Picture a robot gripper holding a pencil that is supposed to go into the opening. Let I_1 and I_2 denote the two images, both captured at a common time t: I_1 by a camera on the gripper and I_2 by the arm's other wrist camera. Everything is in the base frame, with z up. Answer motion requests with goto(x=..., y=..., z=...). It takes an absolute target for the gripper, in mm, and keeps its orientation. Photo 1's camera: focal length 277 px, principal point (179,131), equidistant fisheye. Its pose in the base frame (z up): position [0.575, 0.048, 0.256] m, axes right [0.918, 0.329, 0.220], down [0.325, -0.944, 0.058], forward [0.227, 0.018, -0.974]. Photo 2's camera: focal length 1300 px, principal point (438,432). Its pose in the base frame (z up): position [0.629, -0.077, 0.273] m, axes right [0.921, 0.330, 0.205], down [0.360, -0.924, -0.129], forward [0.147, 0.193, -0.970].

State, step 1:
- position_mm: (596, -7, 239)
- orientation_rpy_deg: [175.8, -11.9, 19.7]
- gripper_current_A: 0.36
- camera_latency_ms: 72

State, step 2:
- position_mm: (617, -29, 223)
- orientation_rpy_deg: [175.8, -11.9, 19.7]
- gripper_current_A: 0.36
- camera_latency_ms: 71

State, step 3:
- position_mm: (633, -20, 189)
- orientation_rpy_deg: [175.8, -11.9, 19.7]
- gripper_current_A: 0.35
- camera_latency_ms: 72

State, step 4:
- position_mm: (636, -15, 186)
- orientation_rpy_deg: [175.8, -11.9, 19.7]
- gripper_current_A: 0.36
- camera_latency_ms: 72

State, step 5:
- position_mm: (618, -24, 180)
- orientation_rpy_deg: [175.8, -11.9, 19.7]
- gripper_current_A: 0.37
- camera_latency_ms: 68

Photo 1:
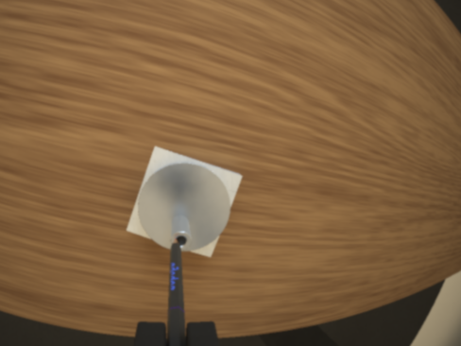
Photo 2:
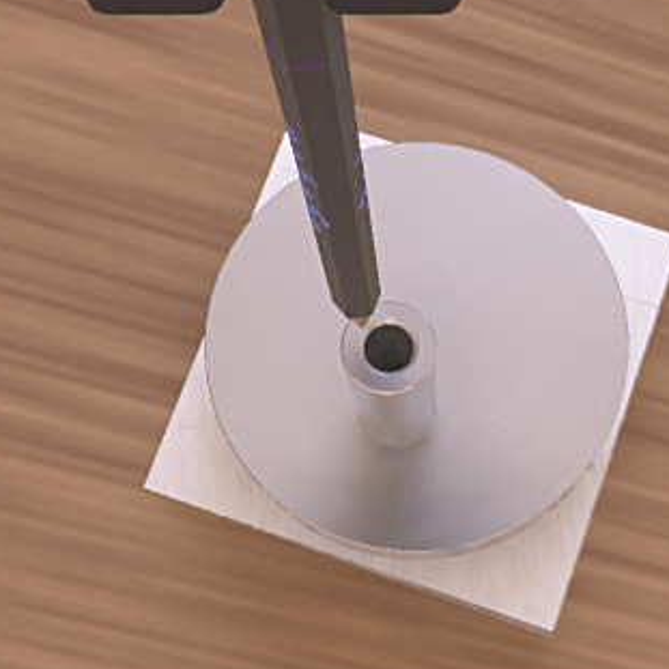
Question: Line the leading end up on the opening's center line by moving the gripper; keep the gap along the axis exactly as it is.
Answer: goto(x=623, y=-25, z=181)

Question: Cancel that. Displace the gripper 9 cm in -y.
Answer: goto(x=618, y=-114, z=180)
